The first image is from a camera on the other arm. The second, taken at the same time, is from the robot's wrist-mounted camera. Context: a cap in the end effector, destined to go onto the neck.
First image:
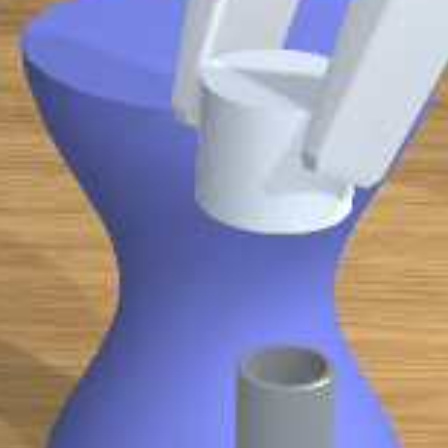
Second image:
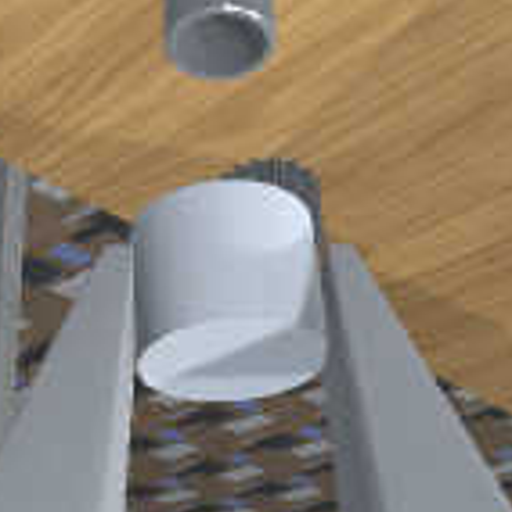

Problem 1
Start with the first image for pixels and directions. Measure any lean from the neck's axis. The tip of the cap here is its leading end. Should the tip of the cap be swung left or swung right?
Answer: It should be swung right.
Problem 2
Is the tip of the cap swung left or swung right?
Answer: It's swung left.
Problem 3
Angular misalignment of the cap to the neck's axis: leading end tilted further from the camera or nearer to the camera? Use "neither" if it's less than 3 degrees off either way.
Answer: neither
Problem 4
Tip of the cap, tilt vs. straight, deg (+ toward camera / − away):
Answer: -2°
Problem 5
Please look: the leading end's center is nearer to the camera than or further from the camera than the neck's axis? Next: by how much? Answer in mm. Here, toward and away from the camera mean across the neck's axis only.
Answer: 1.2 mm nearer
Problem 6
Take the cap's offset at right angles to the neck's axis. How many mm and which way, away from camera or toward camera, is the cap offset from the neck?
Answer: 1.2 mm toward the camera.
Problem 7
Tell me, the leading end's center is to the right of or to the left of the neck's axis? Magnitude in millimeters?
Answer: 2.1 mm left
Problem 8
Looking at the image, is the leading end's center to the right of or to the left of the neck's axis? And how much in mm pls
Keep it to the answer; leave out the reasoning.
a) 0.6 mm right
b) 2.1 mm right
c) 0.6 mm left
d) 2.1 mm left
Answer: d
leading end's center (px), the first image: (273,201)
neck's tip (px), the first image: (286,365)
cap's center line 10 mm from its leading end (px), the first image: (279,115)
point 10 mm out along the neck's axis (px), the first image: (289,285)
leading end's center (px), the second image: (220,228)
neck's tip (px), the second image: (220,46)
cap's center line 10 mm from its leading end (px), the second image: (229,321)
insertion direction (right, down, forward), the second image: [-0.03, -0.87, 0.50]
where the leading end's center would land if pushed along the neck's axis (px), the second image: (213,60)
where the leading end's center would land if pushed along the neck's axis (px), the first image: (268,369)
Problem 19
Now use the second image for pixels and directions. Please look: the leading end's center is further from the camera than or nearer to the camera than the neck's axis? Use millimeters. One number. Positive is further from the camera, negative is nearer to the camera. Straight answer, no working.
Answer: 2.2
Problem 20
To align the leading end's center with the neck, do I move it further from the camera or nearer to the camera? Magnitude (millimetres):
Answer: 2.2 mm nearer
